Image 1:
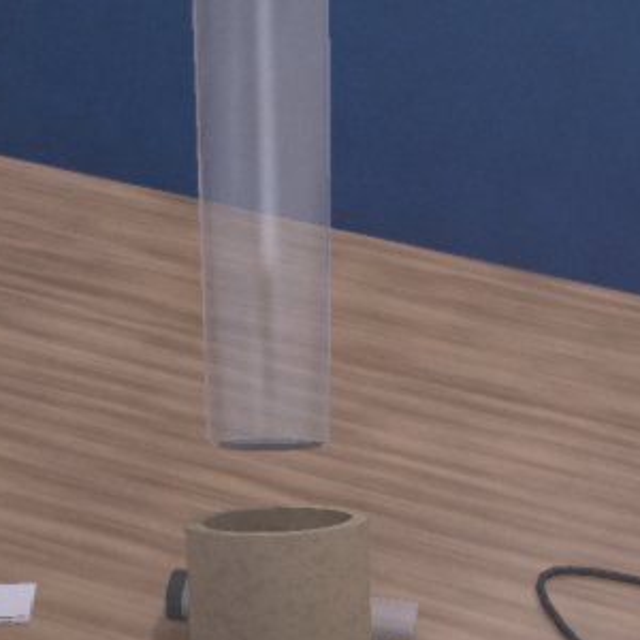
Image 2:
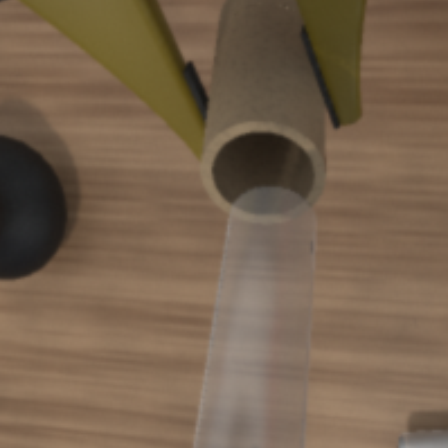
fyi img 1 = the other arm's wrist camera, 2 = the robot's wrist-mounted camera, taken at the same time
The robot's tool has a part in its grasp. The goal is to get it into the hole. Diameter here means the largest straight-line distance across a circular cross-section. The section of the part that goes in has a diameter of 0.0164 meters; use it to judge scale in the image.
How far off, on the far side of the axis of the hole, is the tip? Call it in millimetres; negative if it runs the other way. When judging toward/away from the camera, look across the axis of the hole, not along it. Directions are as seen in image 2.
2.5

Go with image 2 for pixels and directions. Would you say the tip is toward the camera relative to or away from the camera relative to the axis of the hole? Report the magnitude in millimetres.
2.5 mm away

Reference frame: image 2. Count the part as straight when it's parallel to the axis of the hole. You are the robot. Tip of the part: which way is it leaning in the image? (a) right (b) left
a

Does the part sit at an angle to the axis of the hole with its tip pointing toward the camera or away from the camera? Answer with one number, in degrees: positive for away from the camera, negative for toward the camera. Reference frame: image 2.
1.2

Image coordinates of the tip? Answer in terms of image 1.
(269, 444)

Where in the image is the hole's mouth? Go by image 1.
(277, 519)

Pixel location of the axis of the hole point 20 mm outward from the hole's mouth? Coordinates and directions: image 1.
(271, 365)

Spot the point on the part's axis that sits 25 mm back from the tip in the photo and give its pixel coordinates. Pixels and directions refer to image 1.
(266, 250)

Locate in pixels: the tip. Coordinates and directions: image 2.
(273, 219)

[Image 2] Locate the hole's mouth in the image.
(263, 175)

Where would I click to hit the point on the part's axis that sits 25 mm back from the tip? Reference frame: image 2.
(263, 312)

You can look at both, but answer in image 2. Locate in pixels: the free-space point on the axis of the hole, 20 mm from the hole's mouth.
(259, 245)

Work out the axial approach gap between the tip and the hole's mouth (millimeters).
9.6

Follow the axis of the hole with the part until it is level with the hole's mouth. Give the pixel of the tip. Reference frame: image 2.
(275, 186)

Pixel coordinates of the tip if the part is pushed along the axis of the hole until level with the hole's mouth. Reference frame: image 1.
(272, 515)
